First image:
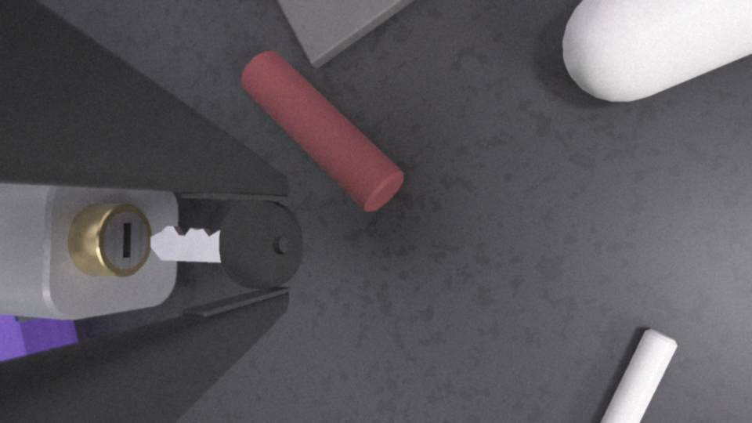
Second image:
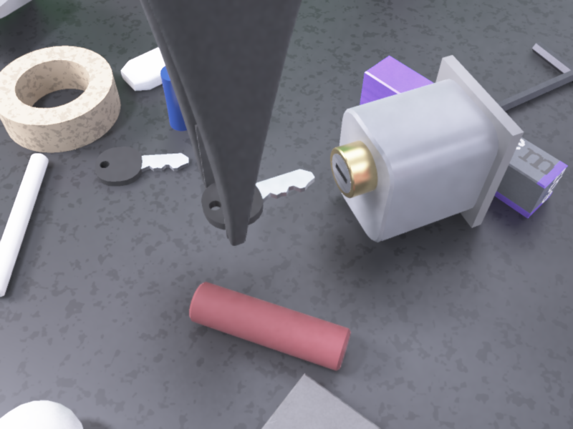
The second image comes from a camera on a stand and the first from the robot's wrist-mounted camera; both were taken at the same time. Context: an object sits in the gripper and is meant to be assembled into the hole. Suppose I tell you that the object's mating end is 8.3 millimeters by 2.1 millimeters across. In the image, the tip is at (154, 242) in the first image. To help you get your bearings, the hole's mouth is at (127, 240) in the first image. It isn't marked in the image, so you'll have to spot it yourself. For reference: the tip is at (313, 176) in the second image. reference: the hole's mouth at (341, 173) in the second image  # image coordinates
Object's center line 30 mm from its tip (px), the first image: (265, 244)
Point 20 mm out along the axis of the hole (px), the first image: (194, 241)
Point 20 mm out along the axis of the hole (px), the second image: (288, 190)
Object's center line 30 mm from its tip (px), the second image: (228, 204)
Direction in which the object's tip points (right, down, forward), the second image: [0.92, -0.31, 0.24]
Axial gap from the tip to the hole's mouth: 10.8 mm
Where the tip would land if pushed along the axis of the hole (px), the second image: (341, 167)
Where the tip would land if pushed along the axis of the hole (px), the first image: (118, 241)
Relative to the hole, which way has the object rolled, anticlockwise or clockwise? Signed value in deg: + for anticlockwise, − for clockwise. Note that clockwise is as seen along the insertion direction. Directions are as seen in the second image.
3
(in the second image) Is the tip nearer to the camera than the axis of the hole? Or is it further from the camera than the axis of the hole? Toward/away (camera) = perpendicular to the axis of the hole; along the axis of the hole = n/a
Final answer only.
Nearer
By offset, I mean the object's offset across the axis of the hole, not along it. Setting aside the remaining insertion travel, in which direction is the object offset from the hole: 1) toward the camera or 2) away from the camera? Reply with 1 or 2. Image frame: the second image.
1
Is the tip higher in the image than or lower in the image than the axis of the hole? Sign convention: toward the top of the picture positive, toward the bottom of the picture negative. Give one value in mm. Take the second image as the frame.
1.9
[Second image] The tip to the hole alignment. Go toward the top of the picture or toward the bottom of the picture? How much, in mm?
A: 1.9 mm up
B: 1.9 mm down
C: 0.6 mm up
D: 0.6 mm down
B
